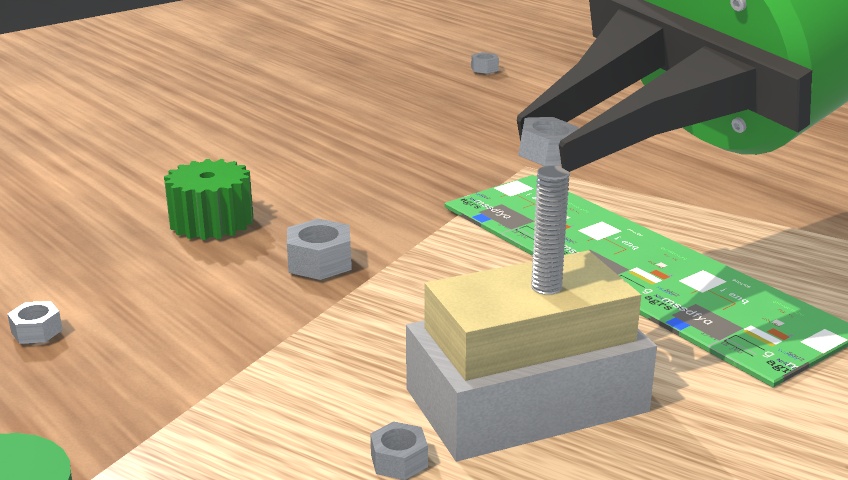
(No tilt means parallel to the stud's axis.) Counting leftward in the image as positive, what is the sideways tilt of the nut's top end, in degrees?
-7°
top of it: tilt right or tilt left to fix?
left
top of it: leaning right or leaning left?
right
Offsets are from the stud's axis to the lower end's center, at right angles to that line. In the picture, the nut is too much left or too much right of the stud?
Too much left
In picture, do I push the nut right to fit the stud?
Yes
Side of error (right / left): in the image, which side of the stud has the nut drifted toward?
Left
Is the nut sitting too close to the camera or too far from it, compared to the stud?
Too close
